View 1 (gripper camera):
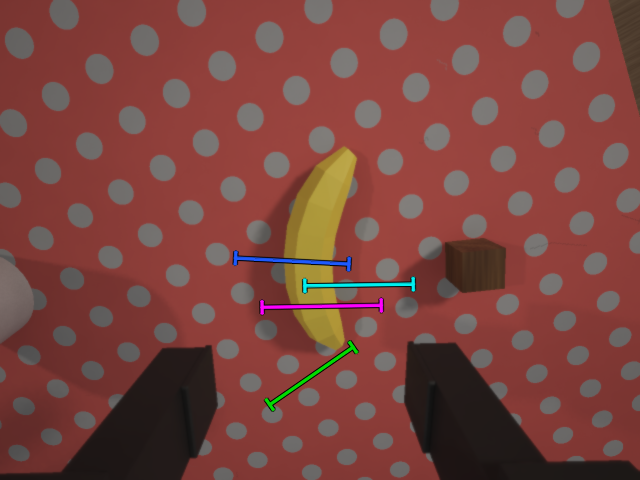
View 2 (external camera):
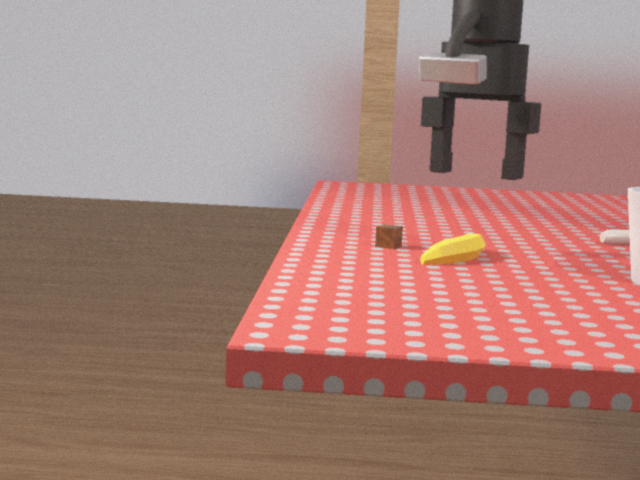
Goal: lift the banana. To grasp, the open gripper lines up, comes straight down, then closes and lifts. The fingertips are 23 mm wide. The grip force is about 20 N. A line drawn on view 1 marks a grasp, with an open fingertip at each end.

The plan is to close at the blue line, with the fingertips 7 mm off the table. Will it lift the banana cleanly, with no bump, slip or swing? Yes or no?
Yes
